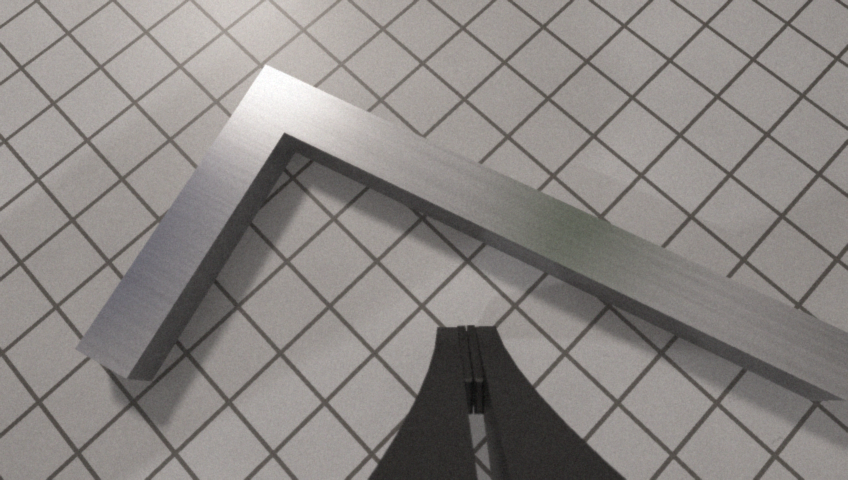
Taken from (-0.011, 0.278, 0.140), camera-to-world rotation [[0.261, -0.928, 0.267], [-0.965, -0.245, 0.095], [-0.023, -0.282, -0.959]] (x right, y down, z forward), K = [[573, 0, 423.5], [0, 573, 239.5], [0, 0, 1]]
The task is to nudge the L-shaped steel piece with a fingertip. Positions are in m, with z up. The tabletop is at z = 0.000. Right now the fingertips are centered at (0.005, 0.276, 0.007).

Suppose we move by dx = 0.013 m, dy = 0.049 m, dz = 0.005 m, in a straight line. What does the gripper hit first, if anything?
Nothing

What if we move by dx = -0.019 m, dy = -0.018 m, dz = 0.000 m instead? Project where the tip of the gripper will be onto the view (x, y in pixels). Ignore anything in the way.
(525, 446)

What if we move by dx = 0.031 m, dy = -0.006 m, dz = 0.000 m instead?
(519, 223)

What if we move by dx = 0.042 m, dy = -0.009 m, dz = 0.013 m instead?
(551, 161)
